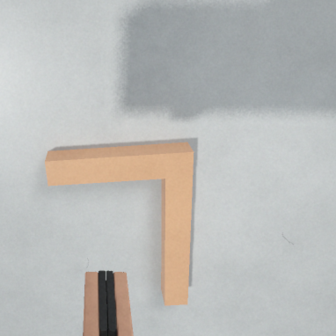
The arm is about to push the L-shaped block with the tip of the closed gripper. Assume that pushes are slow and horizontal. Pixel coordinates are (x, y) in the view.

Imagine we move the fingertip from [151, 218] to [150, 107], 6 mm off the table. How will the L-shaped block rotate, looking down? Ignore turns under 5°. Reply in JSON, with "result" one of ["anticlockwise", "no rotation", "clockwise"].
{"result": "no rotation"}
